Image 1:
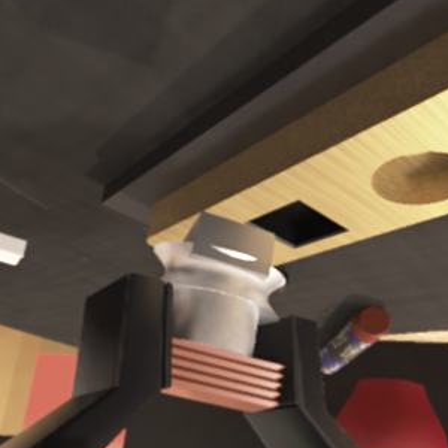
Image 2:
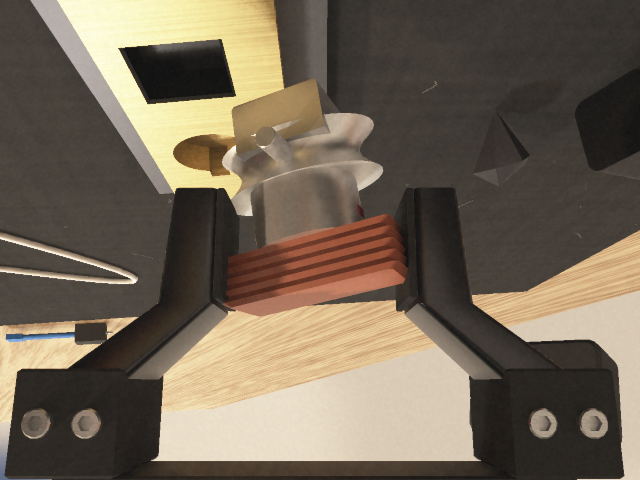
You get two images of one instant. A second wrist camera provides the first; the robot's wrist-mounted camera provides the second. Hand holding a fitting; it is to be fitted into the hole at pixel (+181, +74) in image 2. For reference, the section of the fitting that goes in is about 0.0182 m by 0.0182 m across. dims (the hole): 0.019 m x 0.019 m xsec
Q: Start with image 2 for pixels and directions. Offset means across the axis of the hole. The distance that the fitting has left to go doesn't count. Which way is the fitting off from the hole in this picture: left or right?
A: right
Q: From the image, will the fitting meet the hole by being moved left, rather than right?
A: Yes
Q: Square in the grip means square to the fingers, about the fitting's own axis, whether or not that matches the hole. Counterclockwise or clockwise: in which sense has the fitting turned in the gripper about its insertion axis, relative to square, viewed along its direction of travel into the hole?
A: Counterclockwise
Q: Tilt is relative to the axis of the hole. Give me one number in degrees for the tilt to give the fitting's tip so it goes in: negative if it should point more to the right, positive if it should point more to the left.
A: -3°
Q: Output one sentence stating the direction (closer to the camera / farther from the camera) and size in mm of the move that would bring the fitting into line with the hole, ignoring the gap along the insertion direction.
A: Move it 3.0 mm farther from the camera.
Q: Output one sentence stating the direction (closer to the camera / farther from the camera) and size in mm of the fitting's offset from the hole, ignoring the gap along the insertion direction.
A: The fitting is 3.0 mm closer to the camera.
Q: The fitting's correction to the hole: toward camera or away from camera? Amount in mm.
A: Away from camera, 3.0 mm.
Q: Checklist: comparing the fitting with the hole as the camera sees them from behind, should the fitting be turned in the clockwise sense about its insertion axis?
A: Yes
